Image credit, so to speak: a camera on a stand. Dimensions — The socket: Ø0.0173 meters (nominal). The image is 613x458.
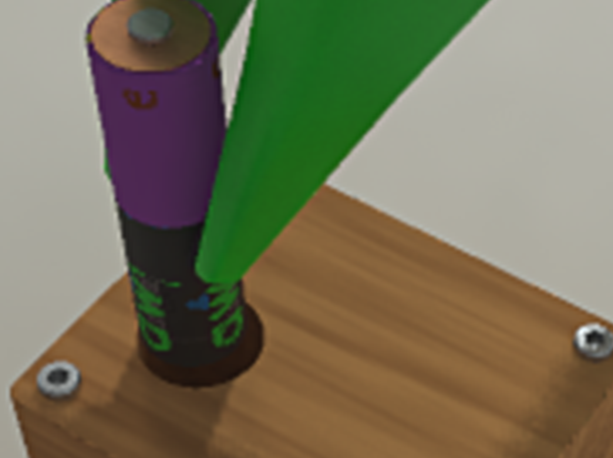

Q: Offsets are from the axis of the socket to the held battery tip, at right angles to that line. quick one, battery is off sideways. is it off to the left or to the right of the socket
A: to the left

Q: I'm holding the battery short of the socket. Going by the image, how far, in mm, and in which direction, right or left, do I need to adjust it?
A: 0.7 mm, right
